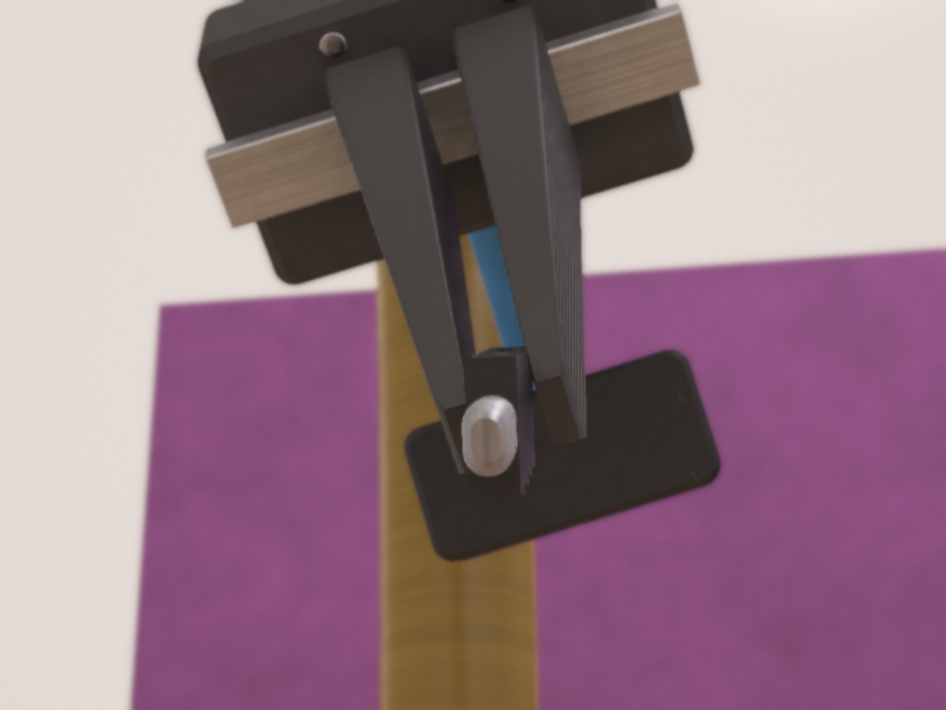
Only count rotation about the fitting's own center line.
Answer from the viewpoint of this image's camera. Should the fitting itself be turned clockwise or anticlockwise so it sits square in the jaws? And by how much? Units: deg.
Anticlockwise, 15°
